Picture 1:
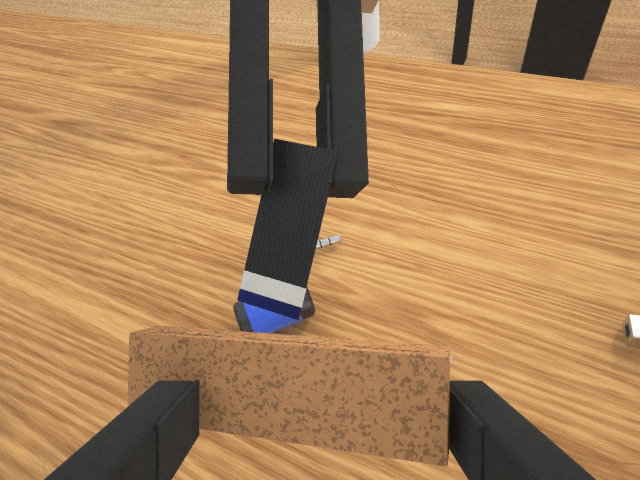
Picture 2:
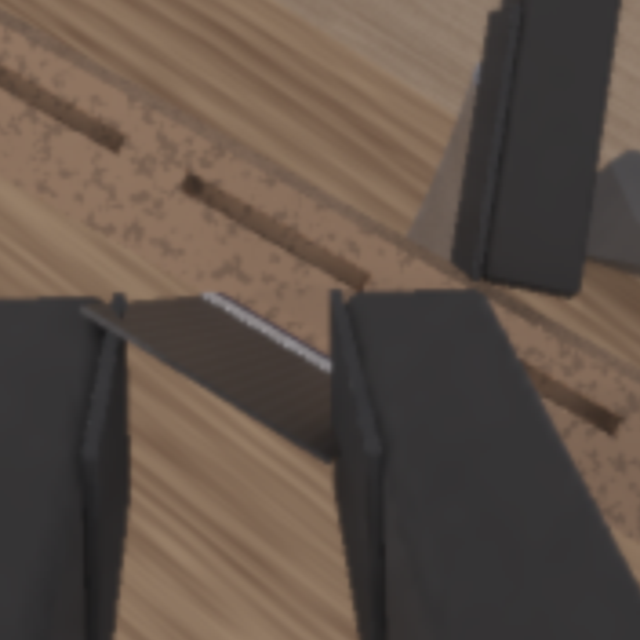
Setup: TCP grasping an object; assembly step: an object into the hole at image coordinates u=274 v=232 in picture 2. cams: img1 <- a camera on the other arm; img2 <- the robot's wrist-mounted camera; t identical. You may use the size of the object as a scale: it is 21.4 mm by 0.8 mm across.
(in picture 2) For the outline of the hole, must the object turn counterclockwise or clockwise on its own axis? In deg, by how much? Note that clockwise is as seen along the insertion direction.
Clockwise, 1 degree
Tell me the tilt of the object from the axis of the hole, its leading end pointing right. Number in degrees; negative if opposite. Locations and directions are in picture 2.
11
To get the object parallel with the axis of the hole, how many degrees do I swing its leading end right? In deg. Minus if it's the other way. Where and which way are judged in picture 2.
-11
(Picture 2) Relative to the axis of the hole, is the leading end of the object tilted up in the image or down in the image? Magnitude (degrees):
Down, 8 degrees
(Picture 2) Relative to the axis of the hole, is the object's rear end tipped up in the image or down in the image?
Up
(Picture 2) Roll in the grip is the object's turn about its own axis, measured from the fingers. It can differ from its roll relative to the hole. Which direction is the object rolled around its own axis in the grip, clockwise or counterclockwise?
Clockwise
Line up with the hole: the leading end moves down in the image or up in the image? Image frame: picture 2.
Up
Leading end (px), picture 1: [267, 309]
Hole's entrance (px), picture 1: [280, 340]
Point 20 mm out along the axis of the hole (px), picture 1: [281, 271]
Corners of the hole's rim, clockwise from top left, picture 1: [243, 338], [247, 337], [318, 342], [316, 344]
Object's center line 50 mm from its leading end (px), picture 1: [303, 153]
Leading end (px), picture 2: [307, 348]
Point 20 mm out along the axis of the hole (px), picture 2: [281, 258]
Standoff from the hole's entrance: 7.5 mm
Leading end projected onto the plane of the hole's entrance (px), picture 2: [304, 334]
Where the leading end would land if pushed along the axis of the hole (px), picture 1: [267, 334]
